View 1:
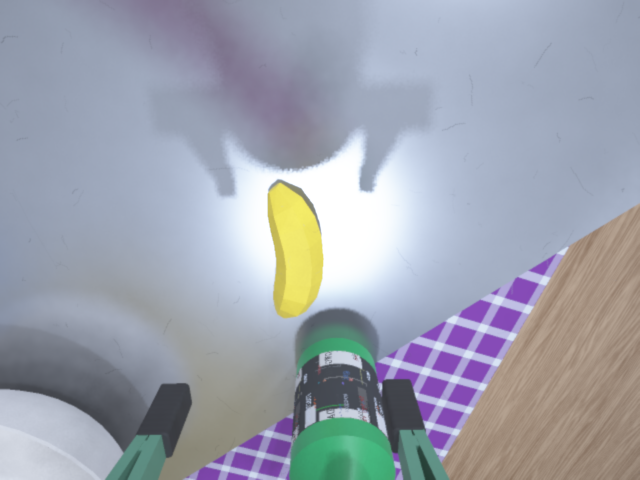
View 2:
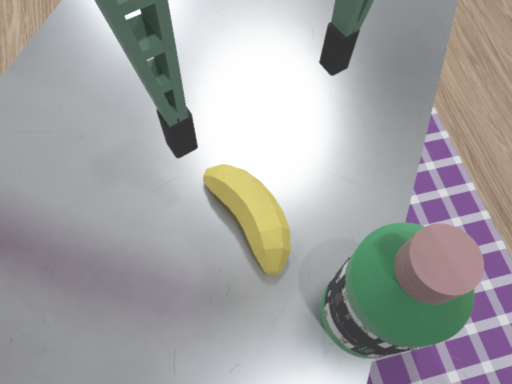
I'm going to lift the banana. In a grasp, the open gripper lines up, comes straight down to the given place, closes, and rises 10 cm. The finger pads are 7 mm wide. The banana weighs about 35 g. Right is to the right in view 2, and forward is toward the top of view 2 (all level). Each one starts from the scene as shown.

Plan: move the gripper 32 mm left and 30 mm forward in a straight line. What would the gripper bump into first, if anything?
Nothing

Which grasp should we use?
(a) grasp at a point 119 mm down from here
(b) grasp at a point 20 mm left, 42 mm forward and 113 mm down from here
(a)

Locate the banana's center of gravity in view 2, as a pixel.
[251, 208]
